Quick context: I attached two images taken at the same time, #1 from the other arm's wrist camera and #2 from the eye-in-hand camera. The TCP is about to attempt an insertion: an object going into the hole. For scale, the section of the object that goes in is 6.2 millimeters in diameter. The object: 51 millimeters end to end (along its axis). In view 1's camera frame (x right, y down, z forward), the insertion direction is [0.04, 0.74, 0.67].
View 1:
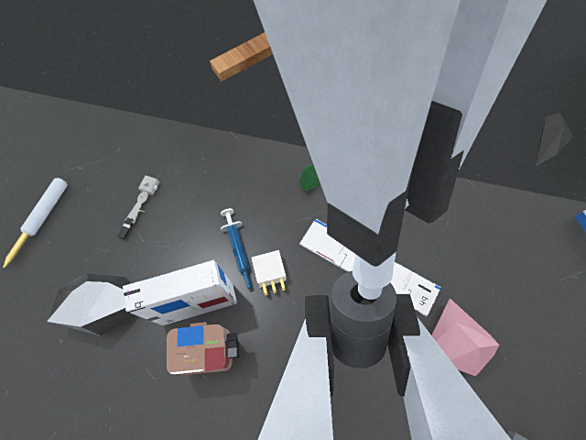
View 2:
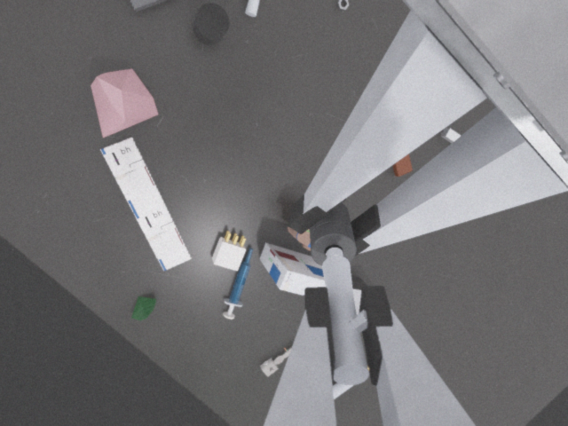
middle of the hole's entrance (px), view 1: [363, 293]
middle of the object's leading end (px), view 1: [369, 290]
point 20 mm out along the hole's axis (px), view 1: [370, 240]
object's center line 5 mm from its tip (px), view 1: [371, 278]
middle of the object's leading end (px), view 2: [334, 253]
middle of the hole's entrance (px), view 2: [333, 252]
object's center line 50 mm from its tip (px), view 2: [350, 372]
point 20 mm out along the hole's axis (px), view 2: [338, 290]
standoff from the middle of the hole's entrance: 2.8 mm
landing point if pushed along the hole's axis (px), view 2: [333, 248]
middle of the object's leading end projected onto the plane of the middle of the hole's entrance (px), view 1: [368, 297]
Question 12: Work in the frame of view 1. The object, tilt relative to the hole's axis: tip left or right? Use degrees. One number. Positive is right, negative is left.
-1
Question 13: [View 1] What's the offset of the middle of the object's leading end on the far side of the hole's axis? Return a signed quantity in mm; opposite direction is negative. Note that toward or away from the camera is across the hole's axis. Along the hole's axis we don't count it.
-1.0
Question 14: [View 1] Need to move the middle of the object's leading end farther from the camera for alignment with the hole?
yes
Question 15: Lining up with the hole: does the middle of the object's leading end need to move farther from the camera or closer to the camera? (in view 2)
farther
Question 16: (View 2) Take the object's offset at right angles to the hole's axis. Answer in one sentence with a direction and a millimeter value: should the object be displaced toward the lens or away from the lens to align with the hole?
It should be displaced 1.7 mm away from the lens.
